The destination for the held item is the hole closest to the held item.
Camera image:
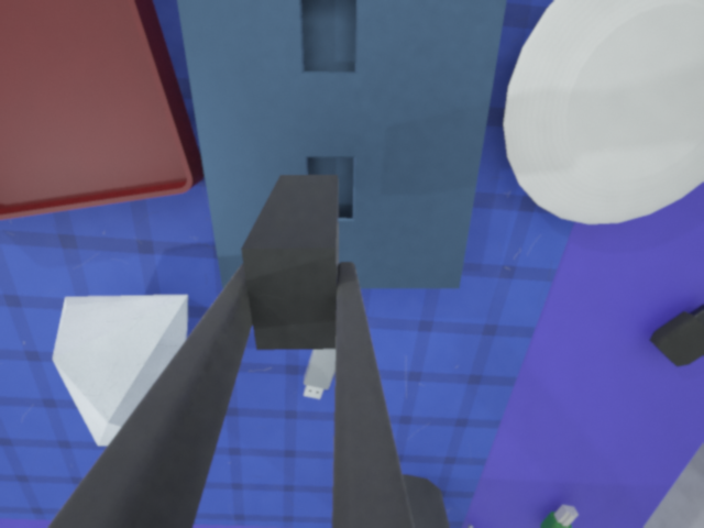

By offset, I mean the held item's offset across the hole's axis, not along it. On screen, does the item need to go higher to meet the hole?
No
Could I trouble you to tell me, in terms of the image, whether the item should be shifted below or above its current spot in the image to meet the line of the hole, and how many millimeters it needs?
Below, 3 mm
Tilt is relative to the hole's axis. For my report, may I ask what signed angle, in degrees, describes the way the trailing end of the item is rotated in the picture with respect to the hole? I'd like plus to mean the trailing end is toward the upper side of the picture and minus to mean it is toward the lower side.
-2°
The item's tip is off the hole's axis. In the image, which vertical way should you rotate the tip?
Down
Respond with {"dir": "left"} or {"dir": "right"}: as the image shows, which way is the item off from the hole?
{"dir": "left"}
